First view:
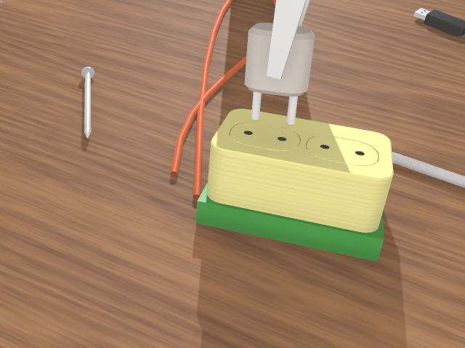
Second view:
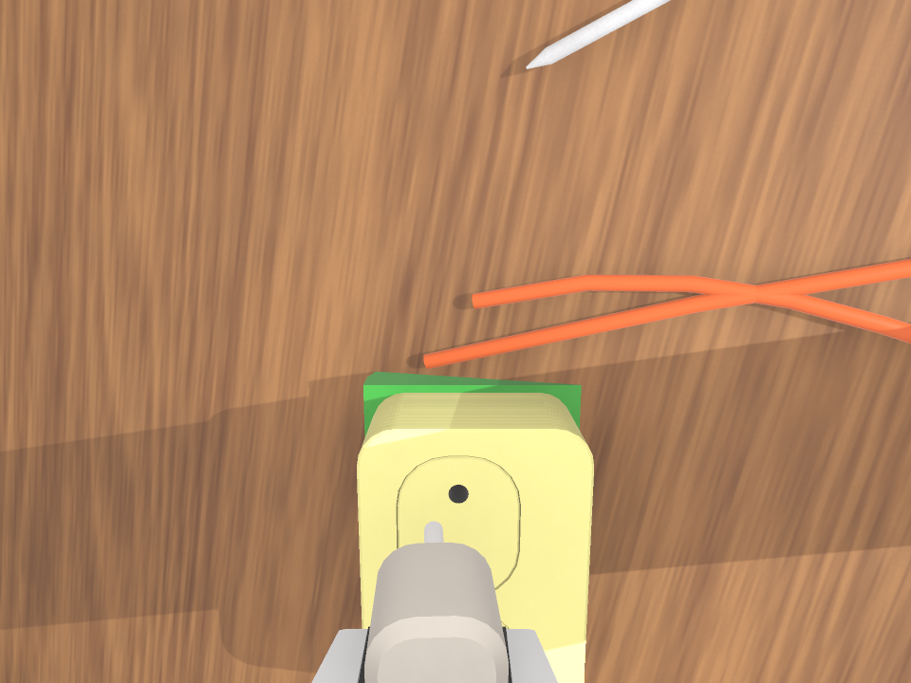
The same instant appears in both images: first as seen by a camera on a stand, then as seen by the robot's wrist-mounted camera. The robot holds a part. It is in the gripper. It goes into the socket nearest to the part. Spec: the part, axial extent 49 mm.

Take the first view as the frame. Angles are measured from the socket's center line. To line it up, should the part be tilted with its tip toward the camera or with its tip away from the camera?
Tilt it 3° with its tip away from the camera.
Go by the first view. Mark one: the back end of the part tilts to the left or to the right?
left
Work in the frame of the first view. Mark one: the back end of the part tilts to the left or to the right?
left
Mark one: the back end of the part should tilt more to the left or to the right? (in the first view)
right
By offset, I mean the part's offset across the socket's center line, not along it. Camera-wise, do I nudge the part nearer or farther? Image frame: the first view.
farther
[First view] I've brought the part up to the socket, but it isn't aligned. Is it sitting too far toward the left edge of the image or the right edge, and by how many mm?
The right edge, 3 mm
